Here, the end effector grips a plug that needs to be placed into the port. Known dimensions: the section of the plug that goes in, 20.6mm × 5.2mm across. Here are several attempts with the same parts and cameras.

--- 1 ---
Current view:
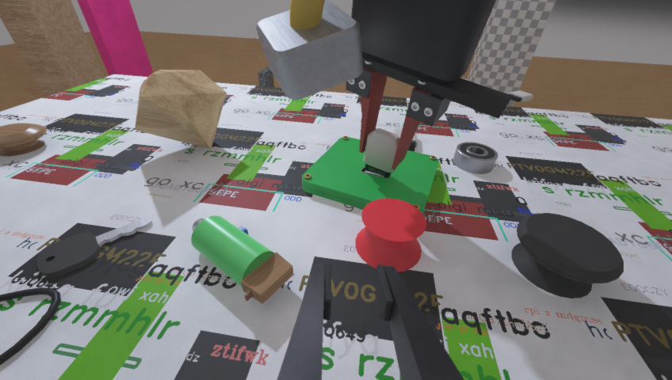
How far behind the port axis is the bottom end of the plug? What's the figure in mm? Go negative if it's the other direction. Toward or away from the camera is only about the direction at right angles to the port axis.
-0.5
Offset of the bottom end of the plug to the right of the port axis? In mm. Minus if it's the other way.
2.1
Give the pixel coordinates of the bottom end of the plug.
(377, 171)
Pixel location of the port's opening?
(374, 172)
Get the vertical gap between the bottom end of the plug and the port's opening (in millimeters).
1.8 mm

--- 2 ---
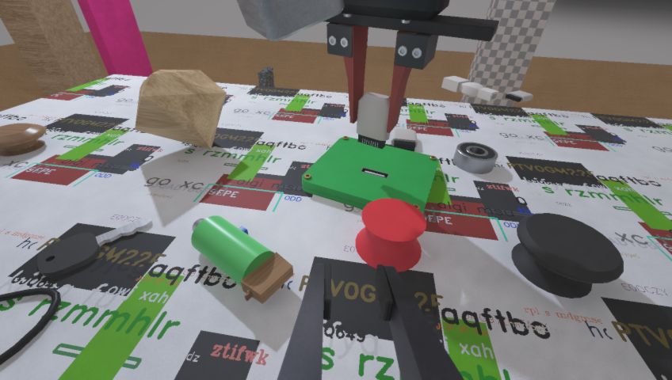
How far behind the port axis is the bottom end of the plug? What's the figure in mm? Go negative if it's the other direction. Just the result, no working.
1.2
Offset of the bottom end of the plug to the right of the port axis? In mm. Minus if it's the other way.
-5.5
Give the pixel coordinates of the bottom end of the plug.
(371, 144)
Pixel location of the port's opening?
(374, 172)
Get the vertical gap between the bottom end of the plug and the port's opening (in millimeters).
24.2 mm

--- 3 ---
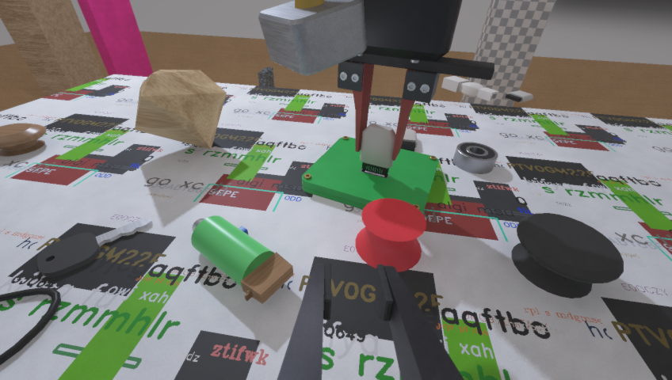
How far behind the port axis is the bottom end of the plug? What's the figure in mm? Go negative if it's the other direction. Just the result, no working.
0.0
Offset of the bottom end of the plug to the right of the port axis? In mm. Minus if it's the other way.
0.0
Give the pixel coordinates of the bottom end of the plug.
(375, 170)
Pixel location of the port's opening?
(374, 172)
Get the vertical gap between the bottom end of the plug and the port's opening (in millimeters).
2.2 mm
